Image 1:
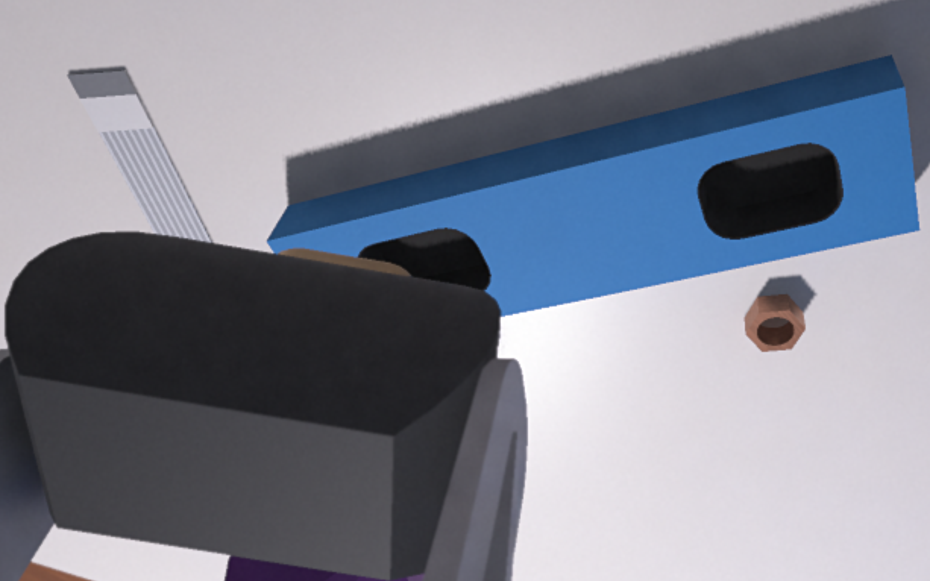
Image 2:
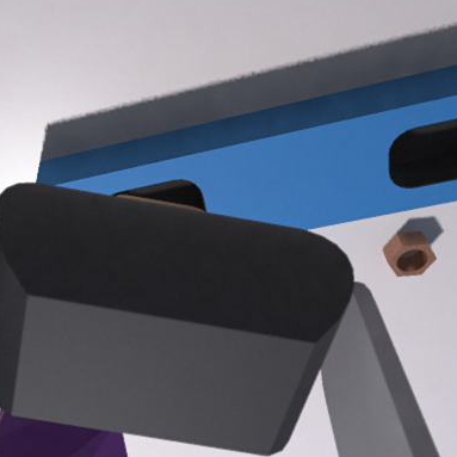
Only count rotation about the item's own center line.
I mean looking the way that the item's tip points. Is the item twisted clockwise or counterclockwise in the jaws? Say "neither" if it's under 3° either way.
Clockwise
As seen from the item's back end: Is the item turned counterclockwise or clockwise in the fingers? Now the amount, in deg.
Clockwise, 10°
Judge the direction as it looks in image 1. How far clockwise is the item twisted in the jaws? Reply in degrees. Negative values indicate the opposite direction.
10
